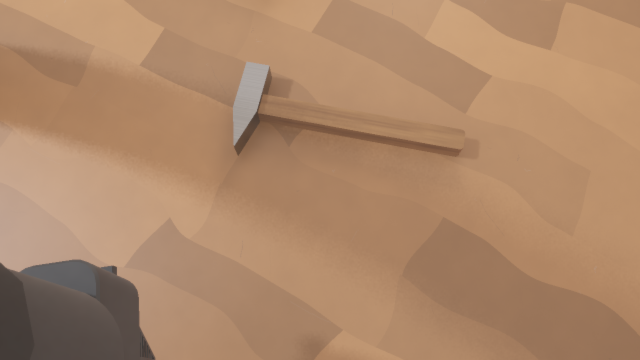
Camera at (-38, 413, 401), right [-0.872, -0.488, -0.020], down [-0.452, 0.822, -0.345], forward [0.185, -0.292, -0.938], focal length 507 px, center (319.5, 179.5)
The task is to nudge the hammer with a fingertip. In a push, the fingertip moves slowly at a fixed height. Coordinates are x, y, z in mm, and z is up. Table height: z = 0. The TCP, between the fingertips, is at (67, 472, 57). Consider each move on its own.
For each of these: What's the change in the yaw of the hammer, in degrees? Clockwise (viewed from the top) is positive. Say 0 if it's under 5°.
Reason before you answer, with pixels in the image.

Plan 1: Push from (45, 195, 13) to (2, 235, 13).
Center of mass: (263, 104)
Path: (368, 84) to (391, 143)
Looking along the push, its line passes 92 mm left of the center of mass.
Pushing on the left turns it clockwise.
Answer: 15

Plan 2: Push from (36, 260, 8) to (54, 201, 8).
Center of mass: (263, 104)
Path: (342, 151) to (355, 88)
Looking along the push, its line passes 75 mm right of the center of mass.
Pushing on the right turns it counterclockwise.
Answer: -33

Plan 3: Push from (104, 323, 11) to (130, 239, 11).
Center of mass: (263, 104)
Path: (232, 176) to (259, 84)
Looking along the push, its line passes 9 mm left of the center of mass.
Pushing on the left turns it clockwise.
Answer: 41
